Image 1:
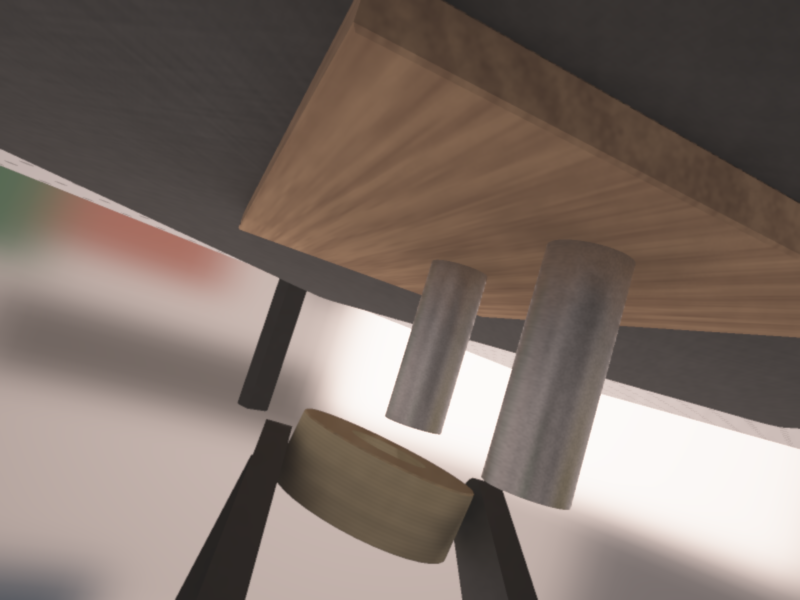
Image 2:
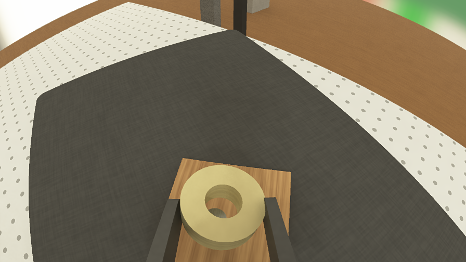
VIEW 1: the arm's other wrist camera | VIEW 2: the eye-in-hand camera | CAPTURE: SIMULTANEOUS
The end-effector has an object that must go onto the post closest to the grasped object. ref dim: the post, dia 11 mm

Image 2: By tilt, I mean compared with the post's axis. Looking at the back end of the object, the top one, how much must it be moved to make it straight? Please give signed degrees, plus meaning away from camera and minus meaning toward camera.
+2°
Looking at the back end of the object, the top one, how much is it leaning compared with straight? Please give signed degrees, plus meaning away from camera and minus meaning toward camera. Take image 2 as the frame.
-2°
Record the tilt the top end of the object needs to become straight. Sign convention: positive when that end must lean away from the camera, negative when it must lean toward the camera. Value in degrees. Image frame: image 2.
2°
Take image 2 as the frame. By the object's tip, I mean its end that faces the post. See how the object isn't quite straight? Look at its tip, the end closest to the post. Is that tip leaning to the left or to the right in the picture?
Left
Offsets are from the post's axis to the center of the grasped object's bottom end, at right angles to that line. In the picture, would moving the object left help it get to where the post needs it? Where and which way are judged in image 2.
Yes
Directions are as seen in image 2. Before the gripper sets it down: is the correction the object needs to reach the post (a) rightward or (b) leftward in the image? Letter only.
b
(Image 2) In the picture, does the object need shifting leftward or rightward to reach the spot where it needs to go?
It needs shifting leftward.
